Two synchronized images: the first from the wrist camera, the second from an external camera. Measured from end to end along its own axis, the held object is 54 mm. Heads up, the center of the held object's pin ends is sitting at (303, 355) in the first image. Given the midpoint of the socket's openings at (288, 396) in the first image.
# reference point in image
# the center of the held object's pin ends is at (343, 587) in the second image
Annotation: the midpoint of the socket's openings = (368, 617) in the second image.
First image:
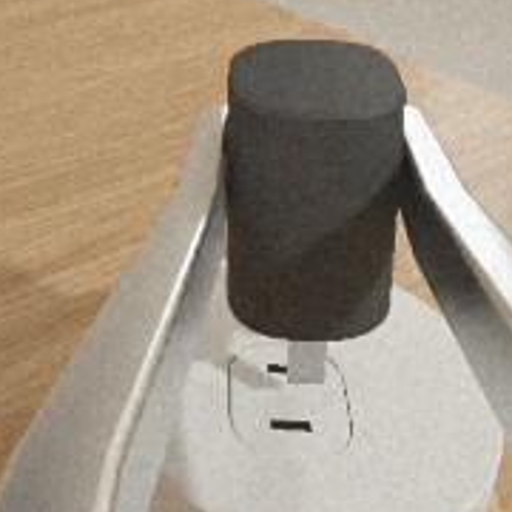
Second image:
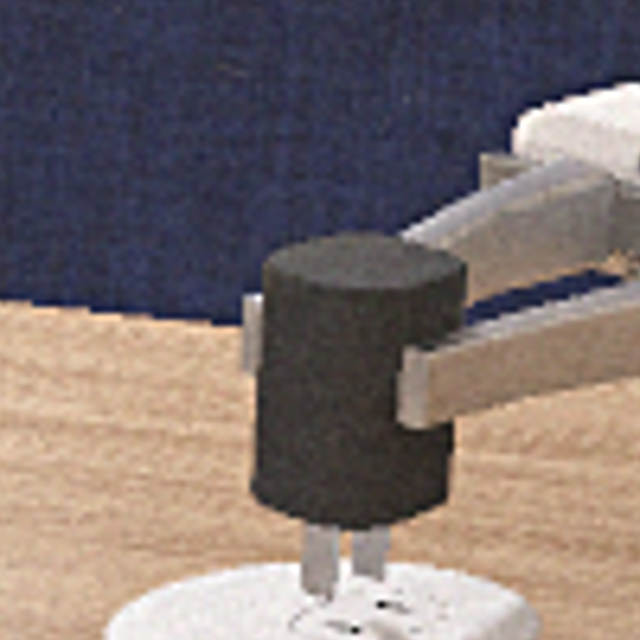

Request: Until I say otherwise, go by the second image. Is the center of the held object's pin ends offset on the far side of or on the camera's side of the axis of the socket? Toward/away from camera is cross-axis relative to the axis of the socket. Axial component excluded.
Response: camera's side
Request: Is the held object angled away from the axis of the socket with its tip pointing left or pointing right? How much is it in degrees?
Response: 5° left
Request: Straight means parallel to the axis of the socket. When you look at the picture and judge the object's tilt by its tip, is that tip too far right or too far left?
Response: The tip is too far left.
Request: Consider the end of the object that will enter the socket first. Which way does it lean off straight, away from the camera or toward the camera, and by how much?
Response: Away from the camera, 4°
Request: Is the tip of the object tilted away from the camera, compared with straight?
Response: Yes
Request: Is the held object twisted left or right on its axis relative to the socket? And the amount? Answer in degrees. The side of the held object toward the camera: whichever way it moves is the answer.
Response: 2° left
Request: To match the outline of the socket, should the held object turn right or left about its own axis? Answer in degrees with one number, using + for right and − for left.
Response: 2
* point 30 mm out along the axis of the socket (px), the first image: (312, 248)
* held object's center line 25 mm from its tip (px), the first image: (308, 233)
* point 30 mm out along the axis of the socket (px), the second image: (364, 437)
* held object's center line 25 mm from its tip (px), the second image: (353, 439)
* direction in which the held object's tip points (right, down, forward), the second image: [-0.03, 0.92, 0.40]
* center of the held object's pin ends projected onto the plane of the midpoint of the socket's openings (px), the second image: (344, 620)
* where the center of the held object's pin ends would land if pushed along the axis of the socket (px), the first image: (299, 381)
